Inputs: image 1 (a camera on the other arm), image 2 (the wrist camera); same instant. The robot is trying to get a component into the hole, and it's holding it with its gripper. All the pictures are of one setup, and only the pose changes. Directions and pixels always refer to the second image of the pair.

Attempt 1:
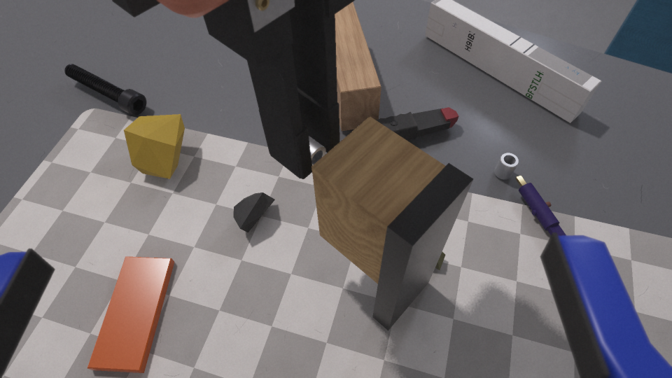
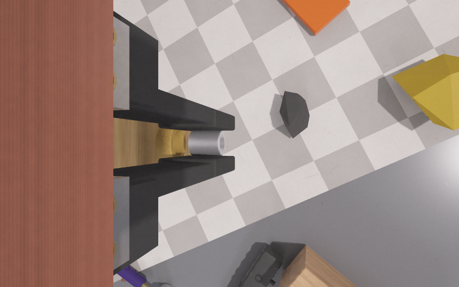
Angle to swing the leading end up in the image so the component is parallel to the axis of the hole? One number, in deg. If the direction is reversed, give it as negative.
0.0
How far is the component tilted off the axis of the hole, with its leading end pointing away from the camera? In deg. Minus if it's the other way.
0.0
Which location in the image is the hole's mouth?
(178, 143)

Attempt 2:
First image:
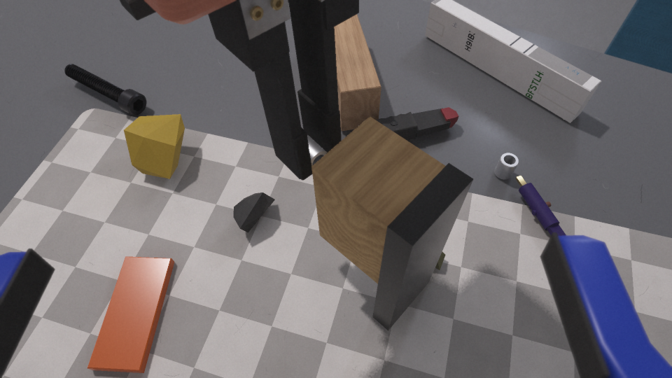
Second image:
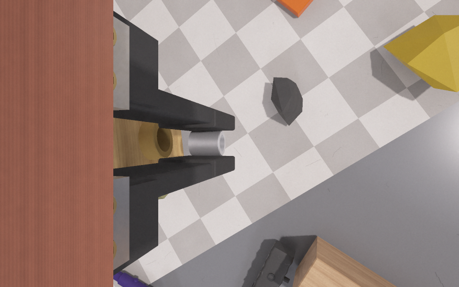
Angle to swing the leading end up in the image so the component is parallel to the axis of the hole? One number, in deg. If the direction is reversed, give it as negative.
-7.2
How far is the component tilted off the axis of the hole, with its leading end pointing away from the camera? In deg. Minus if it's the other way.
-1.3
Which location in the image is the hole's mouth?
(163, 138)

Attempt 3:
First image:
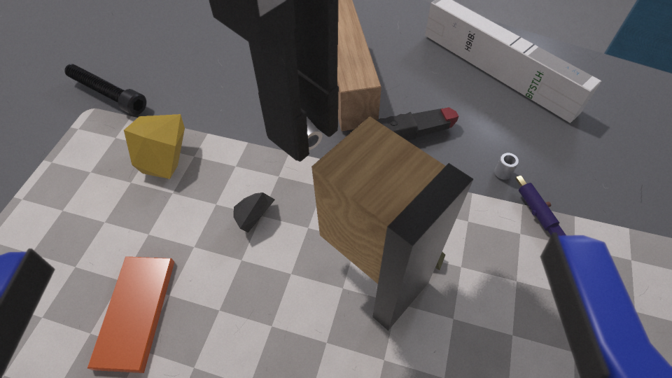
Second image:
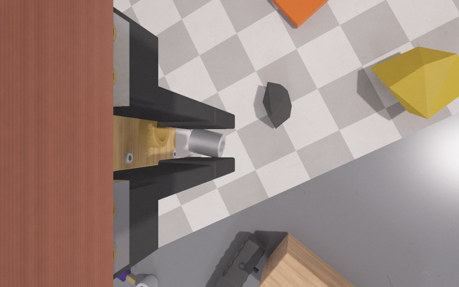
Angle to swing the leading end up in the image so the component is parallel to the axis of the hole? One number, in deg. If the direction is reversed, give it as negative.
-12.2
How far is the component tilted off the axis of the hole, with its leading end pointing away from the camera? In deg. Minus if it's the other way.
1.0
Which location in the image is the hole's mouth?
(162, 129)
